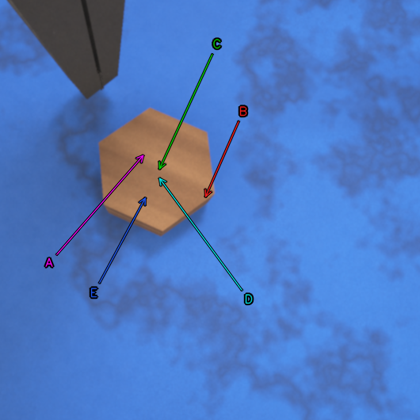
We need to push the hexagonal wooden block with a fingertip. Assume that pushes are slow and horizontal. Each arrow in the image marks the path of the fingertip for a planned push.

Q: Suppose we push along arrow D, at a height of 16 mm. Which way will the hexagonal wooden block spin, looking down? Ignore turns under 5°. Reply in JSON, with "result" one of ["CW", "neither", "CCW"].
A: {"result": "neither"}
